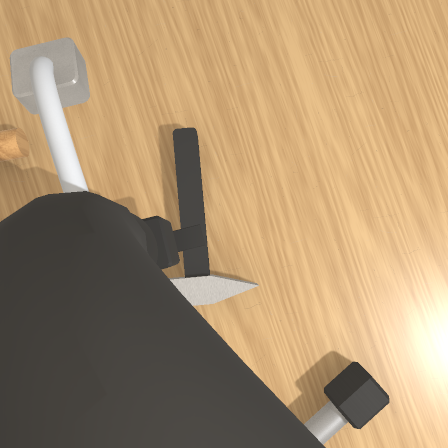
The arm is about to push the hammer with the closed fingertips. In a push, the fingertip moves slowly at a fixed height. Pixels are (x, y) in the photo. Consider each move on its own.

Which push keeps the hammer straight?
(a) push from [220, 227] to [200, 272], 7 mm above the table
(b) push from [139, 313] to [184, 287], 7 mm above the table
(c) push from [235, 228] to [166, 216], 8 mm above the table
(b)
